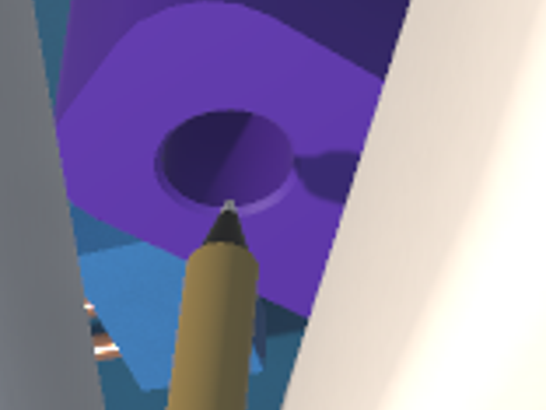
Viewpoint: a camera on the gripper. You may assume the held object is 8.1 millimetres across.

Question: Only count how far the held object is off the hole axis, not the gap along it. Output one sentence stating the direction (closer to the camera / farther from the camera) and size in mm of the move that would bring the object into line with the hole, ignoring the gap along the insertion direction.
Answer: Move it 3.4 mm farther from the camera.
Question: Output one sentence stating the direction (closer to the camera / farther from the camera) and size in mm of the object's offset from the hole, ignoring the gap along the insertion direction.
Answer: The object is 3.4 mm closer to the camera.
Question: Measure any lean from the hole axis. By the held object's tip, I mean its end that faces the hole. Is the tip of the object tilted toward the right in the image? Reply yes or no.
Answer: yes
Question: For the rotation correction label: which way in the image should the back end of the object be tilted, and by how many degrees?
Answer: Right, 2.5°
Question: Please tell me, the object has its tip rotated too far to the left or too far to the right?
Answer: Too far to the right.
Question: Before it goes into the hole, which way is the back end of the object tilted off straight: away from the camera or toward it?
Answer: The back end is tilted 1.9° toward the camera.
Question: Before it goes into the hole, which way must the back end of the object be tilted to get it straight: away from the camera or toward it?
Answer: The back end must be tilted 1.9° away from the camera.
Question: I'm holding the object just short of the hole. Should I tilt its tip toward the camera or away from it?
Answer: Toward the camera.
